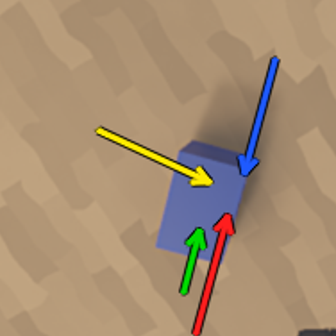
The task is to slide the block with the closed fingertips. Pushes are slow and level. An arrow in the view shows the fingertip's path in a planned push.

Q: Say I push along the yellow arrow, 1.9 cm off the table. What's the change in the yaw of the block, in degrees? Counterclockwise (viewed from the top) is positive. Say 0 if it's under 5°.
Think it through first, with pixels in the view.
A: The push goes from [99, 130] to [208, 181].
In the view, it goes mostly right.
The center of mass is at [206, 199]. Projected to the push's height, it's at [203, 204].
The push's line passes above the center of mass.
Pushing right, above the center of mass, turns it clockwise.
Answer: -47
